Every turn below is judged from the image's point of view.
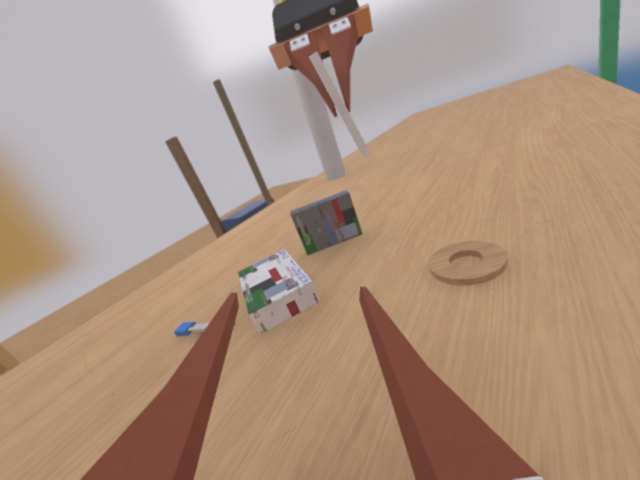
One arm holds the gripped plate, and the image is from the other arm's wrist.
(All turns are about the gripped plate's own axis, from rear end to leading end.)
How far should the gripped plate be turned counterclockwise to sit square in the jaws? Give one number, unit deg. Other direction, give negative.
-12
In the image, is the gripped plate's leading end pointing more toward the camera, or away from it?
toward
